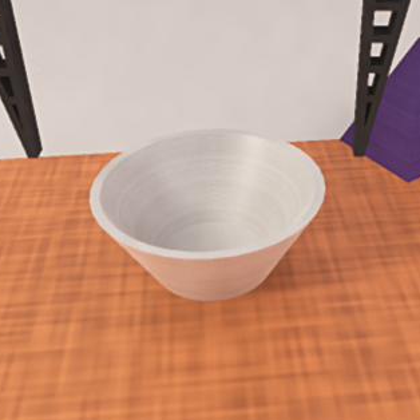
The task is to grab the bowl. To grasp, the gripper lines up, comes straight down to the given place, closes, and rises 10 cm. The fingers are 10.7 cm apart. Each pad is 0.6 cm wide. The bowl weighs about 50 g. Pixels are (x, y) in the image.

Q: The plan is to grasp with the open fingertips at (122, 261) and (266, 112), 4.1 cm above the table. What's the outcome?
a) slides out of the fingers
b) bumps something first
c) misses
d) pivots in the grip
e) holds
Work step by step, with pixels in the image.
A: Way in: clear.
Between the pads: nothing. They close 0.5 cm short of it.
Answer: c
